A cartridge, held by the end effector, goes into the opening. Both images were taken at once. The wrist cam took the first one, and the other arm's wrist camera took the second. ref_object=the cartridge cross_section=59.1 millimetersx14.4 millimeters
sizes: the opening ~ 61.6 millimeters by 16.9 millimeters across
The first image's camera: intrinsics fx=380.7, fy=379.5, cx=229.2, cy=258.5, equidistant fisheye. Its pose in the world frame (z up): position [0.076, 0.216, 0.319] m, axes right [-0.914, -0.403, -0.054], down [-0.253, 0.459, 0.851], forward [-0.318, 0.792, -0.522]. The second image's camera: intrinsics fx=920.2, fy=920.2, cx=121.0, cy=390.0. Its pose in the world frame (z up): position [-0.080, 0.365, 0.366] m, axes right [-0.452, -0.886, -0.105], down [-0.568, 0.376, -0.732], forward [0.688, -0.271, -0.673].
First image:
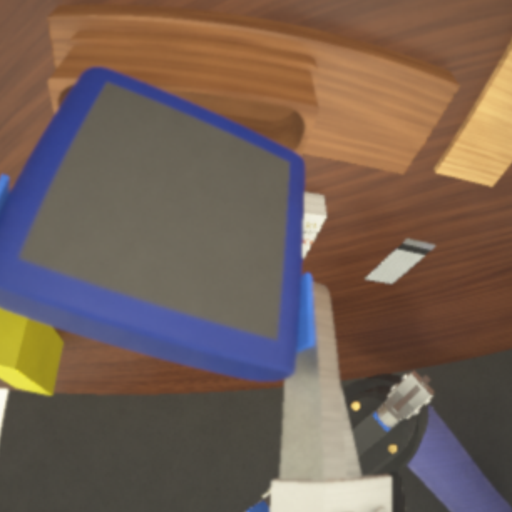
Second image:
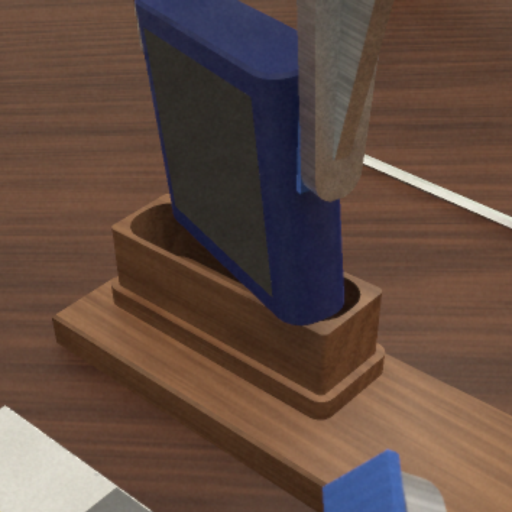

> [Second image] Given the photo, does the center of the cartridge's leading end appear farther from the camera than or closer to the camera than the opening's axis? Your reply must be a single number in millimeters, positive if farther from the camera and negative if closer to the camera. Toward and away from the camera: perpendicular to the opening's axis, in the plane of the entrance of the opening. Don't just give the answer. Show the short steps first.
The second image: leading end at [251, 255], opening at [237, 256]
The first image: leading end at [194, 127], opening at [178, 119]
Let g be the gap along the axis, d the offset away from the second image's camera, and s the offset to the right in the second image
s ≈ 3.1 mm
In the second image it looks 0.2 mm out along the axis: 0.82 g + 0.57 d - 0.01 s = 0.2
In the first image it looks 1.0 mm out along the axis: 0.62 g - 0.5 d - 0.6 s = 1.0
Solving: g = 2.3 mm, d = -2.9 mm
So: -2.9
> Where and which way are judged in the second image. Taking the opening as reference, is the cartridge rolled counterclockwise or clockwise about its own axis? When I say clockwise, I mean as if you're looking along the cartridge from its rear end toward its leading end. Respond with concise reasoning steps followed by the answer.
Across its leading end, its midline runs from [225, 265] to [277, 244]
Matched to the opening, that would run from [231, 269] to [270, 240]
So it's rolled about 19° clockwise
So: clockwise
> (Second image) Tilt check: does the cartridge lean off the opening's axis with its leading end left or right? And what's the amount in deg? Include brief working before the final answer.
Leading end at [251, 255]
50 mm back along its center line: [224, 32]
If it were straight, that would be at [248, 30]
The difference has a component of 24.6 px left
At about 5.45 px/mm, that's 24.6 / 5.45 = 4.5 mm
Its rear end leans asin(4.5 / 50) = 5° that way, so its leading end points right
So: right, 5°
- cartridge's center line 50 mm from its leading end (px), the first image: [140, 330]
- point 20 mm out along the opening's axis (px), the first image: [164, 177]
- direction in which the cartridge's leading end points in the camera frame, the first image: [0.13, -0.87, 0.48]
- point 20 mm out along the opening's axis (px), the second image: [235, 178]
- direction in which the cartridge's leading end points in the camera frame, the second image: [0.19, 0.73, 0.65]
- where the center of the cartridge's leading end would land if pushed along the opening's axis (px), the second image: [251, 263]
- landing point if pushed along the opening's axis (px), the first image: [195, 121]
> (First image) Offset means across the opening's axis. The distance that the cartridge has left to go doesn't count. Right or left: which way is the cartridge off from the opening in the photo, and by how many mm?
Right, 4.3 mm
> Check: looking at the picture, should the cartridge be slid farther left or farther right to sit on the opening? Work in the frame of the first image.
Farther left
